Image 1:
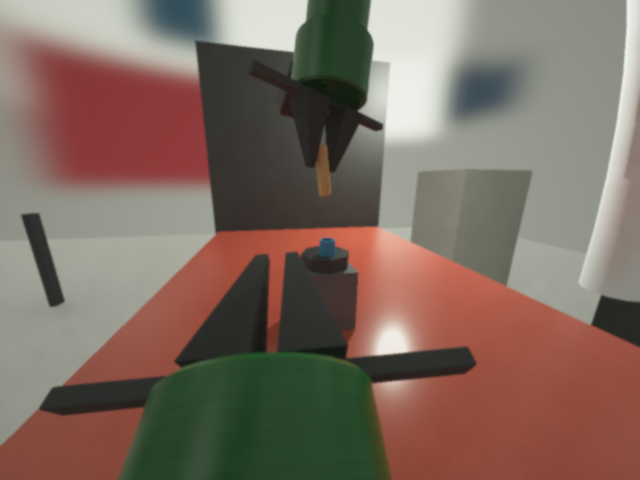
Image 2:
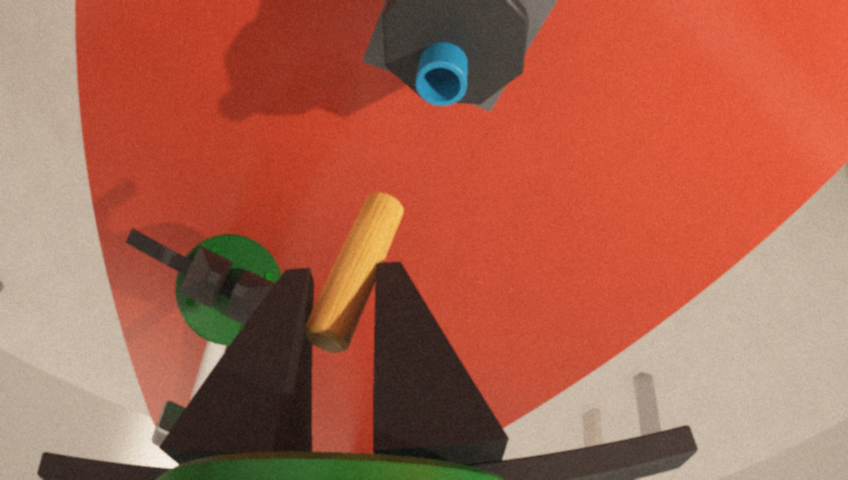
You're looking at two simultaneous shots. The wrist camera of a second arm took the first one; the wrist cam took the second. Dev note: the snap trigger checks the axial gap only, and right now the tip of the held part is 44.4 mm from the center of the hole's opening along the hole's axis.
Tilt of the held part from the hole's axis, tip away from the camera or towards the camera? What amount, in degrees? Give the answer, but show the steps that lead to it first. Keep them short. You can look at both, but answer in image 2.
If it were straight, the held part would be seen about 44° from end-on
It's seen about 50° from end-on
Its tail end leans 50 - 44 = 6° away from the camera, so its tip points towards the camera
Answer: Towards, 6 degrees
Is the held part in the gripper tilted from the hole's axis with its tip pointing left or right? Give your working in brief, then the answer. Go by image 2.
Tip at (385, 204)
30 mm back along its center line: (343, 297)
If it were straight, that would be at (366, 297)
The difference has a component of 22.7 px left
At about 4.47 px/mm, that's 22.7 / 4.47 = 5.1 mm
Its tail end leans asin(5.1 / 30) = 10° that way, so its tip points right
Answer: Right
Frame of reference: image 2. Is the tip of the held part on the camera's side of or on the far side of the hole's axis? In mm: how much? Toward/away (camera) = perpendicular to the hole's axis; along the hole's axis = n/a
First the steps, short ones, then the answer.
Image 2: tip at (385, 204), hole at (440, 84)
Image 1: tip at (325, 195), hole at (327, 239)
Let g be the gap along the axis, d the offset away from image 2's camera, and s the offset to the right in image 2
s ≈ -9.4 mm
In image 2 it looks 32.3 mm out along the axis: 0.48 g + 0.87 d + 0.06 s = 32.3
In image 1 it looks 39.1 mm out along the axis: 0.97 g - 0.22 d + 0.11 s = 39.1
Solving: g = 44.4 mm, d = 13.3 mm
Answer: Far side, 13.3 mm
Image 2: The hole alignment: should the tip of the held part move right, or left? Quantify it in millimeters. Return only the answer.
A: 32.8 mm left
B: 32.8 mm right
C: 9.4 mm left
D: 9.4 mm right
D
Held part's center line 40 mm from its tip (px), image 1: (320, 147)
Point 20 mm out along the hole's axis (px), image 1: (327, 219)
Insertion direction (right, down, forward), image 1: [-0.01, 0.97, 0.25]
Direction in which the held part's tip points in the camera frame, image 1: [0.11, 0.91, 0.39]
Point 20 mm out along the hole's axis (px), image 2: (436, 118)
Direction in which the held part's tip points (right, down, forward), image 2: [0.26, -0.75, 0.61]
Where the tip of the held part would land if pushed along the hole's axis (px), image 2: (405, 113)
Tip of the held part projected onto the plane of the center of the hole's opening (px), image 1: (324, 243)
